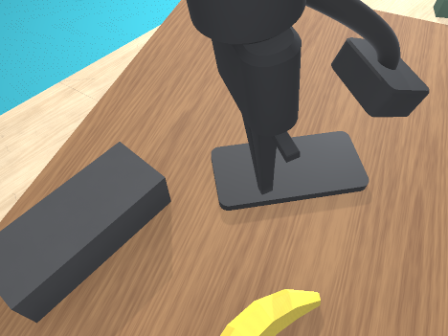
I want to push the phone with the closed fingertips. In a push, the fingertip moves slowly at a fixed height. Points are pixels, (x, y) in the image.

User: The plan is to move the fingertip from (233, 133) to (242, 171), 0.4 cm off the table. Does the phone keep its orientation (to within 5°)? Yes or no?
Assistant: No

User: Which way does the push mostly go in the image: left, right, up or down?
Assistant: down
